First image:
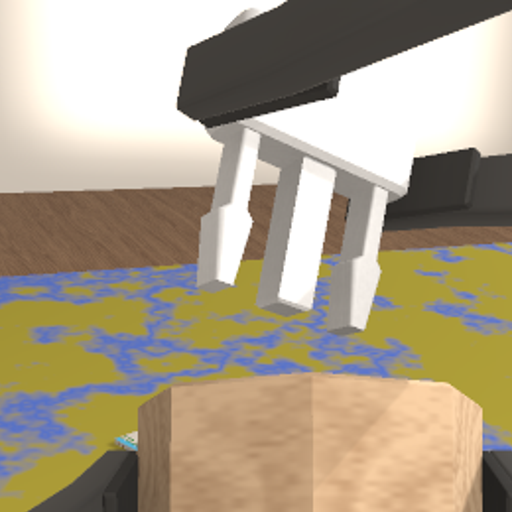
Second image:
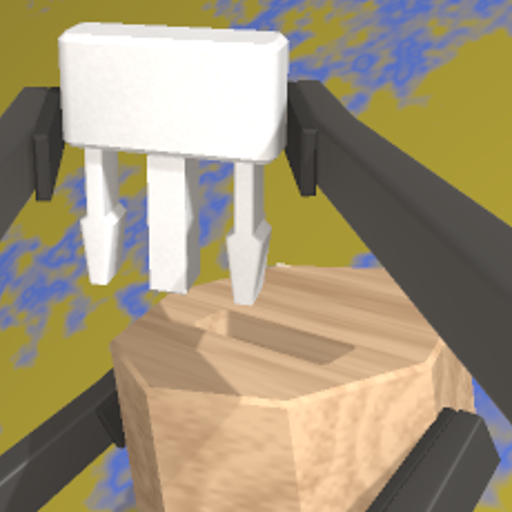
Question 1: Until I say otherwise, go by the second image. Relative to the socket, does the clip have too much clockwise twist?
No.

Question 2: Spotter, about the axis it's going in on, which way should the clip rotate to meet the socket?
Clockwise

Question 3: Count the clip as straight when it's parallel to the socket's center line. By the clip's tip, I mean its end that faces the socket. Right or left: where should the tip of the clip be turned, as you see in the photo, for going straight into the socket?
right

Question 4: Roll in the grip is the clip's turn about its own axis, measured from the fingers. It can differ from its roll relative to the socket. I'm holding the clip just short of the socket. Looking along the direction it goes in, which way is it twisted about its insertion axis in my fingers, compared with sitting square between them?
Clockwise

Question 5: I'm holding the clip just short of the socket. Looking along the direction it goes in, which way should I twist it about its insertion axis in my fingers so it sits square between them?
Counterclockwise

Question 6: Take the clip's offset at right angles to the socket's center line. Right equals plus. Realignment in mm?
13.8 mm

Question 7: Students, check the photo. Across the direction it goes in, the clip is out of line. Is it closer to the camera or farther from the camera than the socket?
Closer

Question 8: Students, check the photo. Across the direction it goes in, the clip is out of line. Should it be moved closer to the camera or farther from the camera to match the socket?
Farther

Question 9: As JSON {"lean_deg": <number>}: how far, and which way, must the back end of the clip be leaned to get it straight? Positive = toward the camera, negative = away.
{"lean_deg": -7.1}

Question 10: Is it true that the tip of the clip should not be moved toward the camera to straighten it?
No
